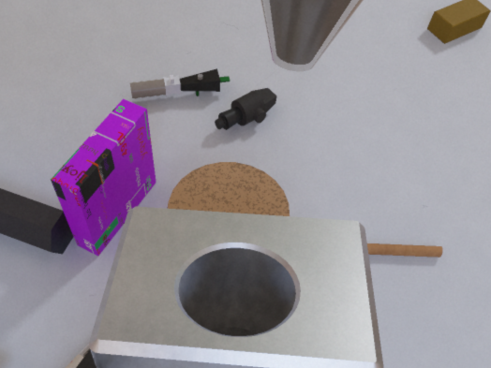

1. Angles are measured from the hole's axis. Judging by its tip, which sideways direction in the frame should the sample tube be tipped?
Right
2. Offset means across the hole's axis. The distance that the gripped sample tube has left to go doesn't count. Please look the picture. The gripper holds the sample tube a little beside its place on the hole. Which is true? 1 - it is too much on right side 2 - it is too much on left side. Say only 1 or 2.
1
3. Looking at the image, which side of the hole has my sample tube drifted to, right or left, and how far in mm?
Right, 6.4 mm
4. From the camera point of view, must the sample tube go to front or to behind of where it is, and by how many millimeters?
To behind, 1.0 mm
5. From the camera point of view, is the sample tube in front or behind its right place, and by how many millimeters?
In front, 1.0 mm
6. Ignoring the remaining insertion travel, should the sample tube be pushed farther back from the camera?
Yes.
